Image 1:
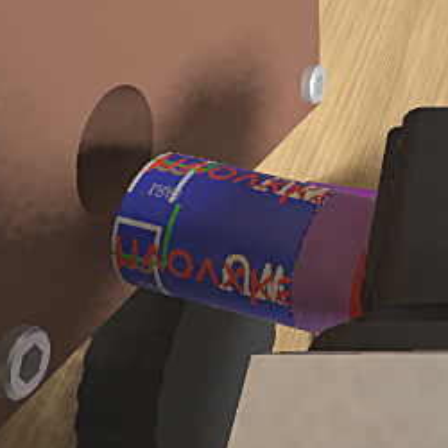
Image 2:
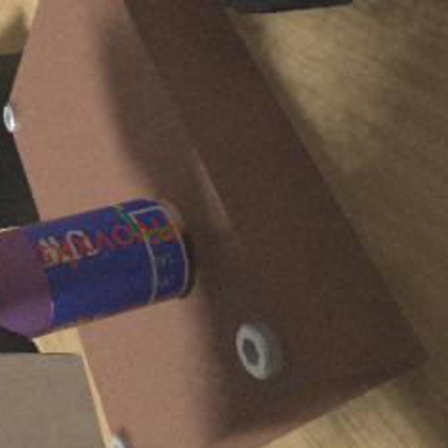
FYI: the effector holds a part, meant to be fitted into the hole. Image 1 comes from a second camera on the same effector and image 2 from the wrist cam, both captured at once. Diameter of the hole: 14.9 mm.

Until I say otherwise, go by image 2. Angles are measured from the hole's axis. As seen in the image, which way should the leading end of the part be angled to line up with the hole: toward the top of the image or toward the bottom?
bottom
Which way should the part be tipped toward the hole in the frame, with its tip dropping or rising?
dropping
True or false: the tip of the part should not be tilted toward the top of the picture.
True
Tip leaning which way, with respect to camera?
Away from the camera.
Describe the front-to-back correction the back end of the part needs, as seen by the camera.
Leaning away from the camera
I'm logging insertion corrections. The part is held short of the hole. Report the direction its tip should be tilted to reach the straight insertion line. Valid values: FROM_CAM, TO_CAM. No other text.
TO_CAM
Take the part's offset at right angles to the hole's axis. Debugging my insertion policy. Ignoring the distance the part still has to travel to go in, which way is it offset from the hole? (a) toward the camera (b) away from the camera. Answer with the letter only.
a
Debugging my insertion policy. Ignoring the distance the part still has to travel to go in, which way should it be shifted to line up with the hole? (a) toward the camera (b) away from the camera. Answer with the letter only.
b
